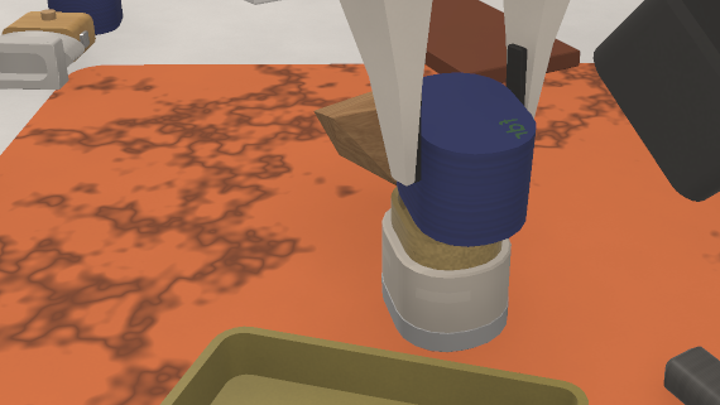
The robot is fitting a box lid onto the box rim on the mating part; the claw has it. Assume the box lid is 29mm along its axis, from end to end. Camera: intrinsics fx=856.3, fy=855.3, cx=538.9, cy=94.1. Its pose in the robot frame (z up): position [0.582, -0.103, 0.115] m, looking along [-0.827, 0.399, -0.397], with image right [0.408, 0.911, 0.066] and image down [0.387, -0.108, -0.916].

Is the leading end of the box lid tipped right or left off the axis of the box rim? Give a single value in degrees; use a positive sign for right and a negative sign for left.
-1
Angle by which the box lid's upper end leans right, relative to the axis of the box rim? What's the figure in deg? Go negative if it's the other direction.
+1
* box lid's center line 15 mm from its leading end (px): (463, 154)
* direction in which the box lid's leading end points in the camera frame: [-0.10, 0.87, 0.48]
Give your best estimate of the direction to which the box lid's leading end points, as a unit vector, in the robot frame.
[-0.10, 0.01, -1.00]
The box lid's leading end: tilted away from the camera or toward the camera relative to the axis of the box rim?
away
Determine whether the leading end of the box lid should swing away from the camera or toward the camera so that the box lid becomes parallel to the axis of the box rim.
toward
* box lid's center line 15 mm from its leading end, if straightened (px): (462, 151)
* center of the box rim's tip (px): (446, 207)
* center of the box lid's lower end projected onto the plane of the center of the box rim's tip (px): (460, 208)
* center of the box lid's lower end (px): (460, 198)
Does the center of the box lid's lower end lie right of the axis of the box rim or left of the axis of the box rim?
right
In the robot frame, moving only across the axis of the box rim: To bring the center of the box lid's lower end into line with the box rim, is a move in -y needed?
yes
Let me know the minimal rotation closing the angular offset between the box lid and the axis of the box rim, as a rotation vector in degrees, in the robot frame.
[-1, -6, 0]
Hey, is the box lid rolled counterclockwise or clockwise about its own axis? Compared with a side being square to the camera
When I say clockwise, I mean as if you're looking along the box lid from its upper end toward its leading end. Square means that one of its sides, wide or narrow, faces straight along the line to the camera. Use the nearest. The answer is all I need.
counterclockwise
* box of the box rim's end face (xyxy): [391, 173, 503, 245]
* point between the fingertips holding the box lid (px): (464, 157)
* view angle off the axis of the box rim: 59°
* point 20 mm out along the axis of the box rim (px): (448, 144)
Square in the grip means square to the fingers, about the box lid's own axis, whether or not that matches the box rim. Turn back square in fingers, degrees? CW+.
-21°
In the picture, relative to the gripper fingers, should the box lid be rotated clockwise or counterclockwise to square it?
It should be rotated counterclockwise.
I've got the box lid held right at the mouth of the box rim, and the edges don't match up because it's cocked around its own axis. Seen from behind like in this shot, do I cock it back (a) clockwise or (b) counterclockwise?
a
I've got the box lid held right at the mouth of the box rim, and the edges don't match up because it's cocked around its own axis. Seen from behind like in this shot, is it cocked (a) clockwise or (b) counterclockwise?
b
